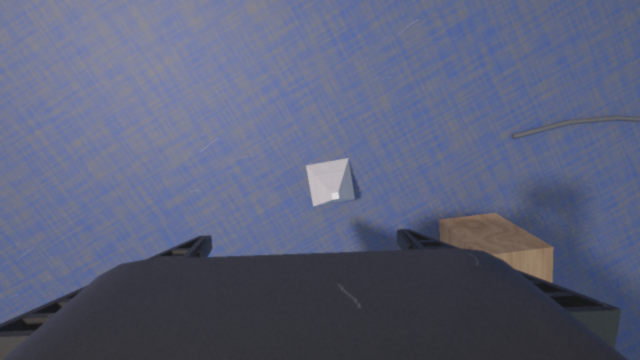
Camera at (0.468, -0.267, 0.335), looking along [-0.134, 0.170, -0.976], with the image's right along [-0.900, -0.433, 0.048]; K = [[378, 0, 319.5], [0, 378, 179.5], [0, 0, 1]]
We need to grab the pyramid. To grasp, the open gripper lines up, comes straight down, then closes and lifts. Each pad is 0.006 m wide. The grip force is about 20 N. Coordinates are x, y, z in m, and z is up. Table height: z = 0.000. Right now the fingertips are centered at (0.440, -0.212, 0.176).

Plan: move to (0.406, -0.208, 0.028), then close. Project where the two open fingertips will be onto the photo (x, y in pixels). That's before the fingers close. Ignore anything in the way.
(289, 197) and (386, 194)

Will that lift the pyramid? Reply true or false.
true

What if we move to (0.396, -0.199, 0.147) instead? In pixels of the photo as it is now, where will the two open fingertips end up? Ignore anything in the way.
(292, 275) and (442, 269)

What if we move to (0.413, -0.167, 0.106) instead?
(248, 277) and (373, 272)

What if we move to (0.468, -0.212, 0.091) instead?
(202, 177) and (328, 173)

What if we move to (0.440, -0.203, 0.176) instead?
(204, 259) and (387, 252)

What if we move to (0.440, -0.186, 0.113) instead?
(219, 240) and (351, 236)

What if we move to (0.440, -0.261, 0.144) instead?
(264, 134) and (425, 131)

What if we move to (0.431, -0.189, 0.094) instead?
(240, 231) and (362, 227)

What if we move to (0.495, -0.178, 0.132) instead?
(113, 225) and (262, 220)
